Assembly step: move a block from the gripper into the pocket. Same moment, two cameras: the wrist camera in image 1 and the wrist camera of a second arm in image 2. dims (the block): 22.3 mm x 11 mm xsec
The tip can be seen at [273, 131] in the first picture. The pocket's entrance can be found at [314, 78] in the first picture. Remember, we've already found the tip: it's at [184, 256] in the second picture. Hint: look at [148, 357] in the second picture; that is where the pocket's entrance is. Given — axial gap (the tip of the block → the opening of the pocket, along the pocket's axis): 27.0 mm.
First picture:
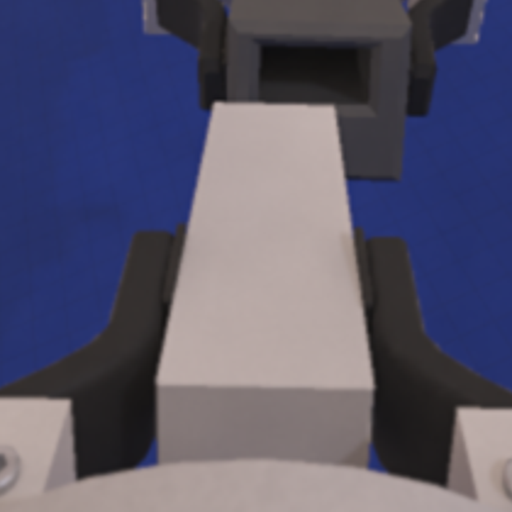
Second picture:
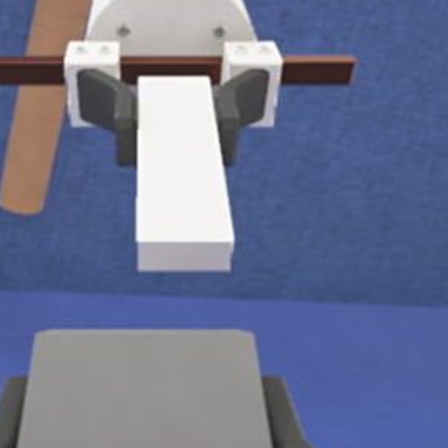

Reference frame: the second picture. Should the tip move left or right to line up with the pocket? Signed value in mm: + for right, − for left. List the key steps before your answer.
Tip at [184, 256], pocket at [148, 357]
Gap along the axis ≈ 27.0 mm
Pushed straight in, it lands at [191, 358]
Its miss has a component of 42.7 px right
Scale that way ≈ 4.93 px/mm
Offset = 42.7 / 4.93 = 8.7 mm
Answer: -8.7
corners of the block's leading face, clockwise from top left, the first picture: [214, 102], [334, 105], [331, 159], [213, 156]
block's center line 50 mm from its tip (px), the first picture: [268, 299]
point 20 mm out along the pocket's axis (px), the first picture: [318, 115]
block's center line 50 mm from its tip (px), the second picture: [175, 130]
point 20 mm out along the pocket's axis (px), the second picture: [147, 279]
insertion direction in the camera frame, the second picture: [0.00, 0.69, -0.72]
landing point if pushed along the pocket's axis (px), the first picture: [275, 78]
